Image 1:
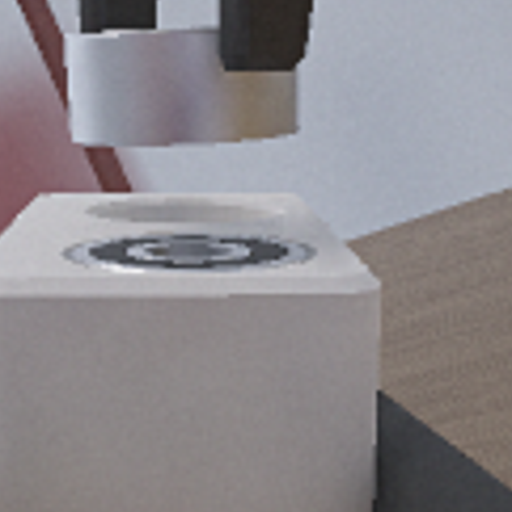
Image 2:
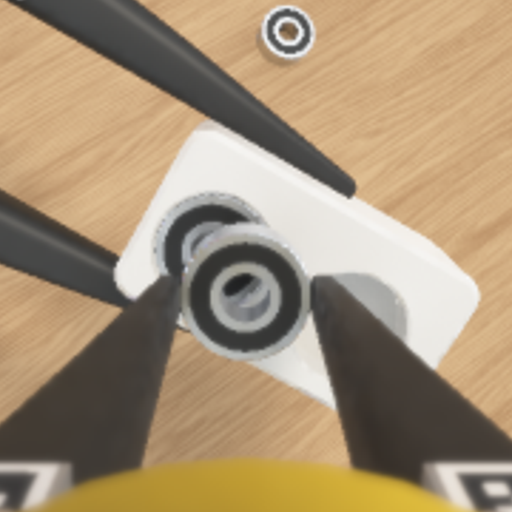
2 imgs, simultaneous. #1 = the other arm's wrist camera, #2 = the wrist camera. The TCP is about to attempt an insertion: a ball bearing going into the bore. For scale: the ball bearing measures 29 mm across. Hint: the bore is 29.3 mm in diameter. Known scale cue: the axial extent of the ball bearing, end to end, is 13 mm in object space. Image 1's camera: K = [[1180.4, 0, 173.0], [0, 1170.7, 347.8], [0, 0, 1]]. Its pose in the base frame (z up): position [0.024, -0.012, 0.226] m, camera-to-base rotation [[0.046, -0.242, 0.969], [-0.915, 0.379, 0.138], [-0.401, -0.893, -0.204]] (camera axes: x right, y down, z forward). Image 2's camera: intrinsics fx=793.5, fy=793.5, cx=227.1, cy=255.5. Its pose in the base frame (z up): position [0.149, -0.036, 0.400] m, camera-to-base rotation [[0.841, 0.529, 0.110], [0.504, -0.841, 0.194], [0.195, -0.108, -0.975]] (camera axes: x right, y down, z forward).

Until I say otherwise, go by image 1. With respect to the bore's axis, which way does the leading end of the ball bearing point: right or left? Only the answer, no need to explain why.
Right
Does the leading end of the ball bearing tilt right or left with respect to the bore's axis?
Right
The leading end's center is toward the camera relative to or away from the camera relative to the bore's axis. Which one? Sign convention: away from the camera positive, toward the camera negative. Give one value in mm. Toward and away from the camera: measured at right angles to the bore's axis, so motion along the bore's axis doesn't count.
-31
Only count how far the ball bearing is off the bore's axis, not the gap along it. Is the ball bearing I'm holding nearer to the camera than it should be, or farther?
It's nearer than it should be.
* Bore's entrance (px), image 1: (184, 209)
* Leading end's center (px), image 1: (185, 134)
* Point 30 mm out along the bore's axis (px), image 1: (183, 10)
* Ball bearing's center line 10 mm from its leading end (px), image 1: (181, 53)
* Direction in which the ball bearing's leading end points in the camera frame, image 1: [0.04, 0.96, 0.26]
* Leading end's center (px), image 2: (245, 284)
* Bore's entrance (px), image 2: (349, 329)
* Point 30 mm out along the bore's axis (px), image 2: (367, 374)
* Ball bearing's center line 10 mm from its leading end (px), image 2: (245, 294)
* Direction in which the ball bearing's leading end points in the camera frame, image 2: [0.02, -0.19, 0.98]
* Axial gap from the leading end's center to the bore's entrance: 14 mm
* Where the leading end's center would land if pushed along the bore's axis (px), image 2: (245, 269)
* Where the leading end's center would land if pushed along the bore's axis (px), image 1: (185, 239)
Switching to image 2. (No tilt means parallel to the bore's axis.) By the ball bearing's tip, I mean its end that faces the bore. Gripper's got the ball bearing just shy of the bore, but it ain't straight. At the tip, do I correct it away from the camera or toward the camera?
Toward
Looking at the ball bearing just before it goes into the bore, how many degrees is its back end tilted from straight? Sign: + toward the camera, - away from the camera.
+2.5°
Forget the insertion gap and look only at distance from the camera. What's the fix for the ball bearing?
Move it away from the camera.
